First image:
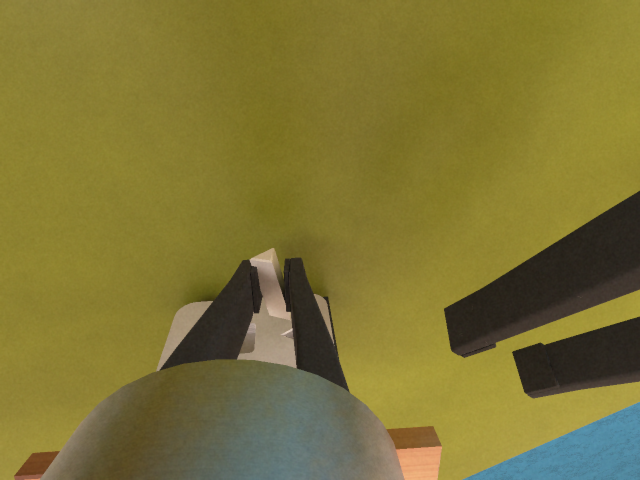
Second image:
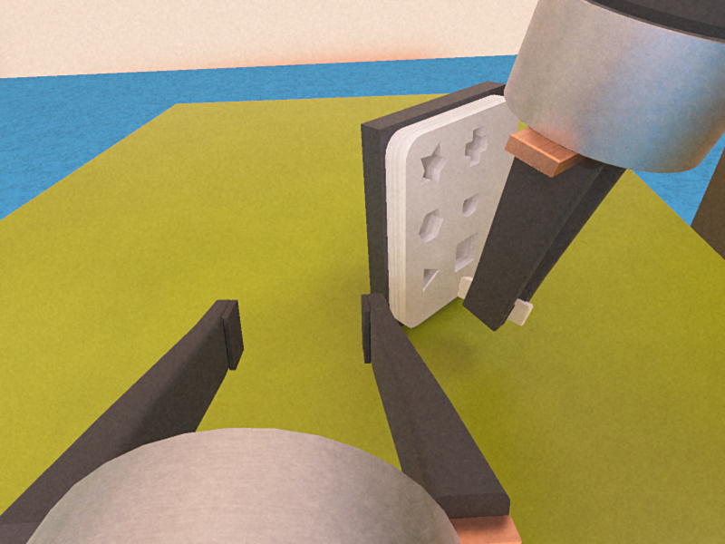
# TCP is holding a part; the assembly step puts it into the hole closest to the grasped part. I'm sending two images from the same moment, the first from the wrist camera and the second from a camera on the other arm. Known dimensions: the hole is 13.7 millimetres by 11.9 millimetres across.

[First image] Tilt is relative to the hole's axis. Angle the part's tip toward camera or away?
away
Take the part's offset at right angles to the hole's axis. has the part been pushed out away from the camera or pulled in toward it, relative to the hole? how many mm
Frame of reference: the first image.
pulled in toward the camera, 1.2 mm
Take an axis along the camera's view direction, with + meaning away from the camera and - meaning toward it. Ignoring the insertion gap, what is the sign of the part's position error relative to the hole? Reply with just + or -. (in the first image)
-
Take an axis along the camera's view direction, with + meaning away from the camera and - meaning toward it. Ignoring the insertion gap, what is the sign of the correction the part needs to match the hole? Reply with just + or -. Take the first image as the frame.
+
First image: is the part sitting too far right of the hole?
no
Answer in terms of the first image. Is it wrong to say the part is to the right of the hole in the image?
Yes
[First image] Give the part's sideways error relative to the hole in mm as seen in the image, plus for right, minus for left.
-6.2 mm
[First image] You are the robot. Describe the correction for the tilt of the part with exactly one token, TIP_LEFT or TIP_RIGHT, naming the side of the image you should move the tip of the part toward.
TIP_LEFT
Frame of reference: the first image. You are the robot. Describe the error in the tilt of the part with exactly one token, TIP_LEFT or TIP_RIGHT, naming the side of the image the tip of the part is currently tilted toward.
TIP_RIGHT
